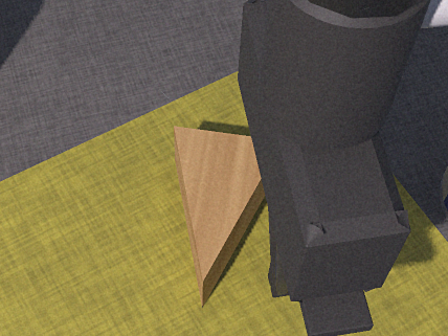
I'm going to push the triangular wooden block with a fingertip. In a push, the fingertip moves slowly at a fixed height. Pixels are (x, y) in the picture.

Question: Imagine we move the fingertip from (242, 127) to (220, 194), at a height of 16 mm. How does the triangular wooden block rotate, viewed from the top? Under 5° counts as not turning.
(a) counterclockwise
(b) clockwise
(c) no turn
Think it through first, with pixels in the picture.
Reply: In the picture, it goes mostly down.
The center of mass is at (219, 196).
The push's line passes through the center of mass.
Pushing down, through the center of mass, slides it with almost no turn.
Answer: c
